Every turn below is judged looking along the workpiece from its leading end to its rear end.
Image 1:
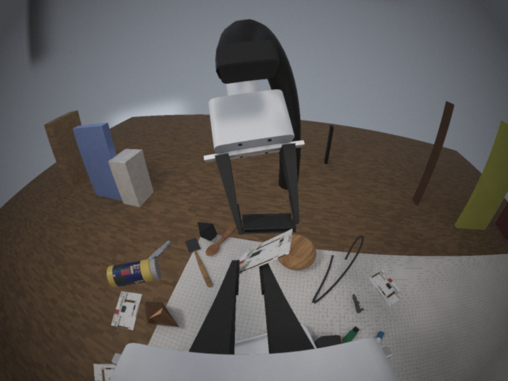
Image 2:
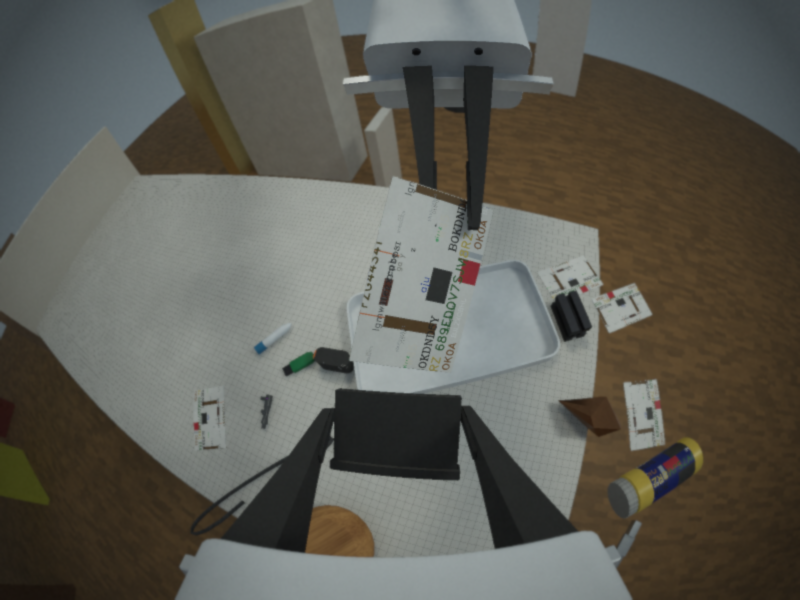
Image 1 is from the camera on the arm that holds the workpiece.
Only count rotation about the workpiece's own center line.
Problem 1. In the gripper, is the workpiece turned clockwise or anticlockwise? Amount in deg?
clockwise, 26°

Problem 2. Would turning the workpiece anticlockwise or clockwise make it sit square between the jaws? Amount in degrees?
anticlockwise, 26°
